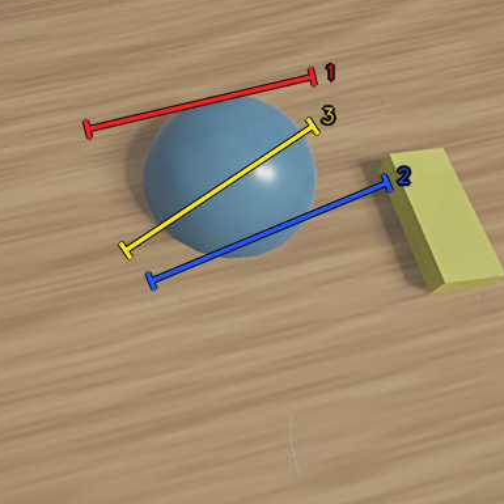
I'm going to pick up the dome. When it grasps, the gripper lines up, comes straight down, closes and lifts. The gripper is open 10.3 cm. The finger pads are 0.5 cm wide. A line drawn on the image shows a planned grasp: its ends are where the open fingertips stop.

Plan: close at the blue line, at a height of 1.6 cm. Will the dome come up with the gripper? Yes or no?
No
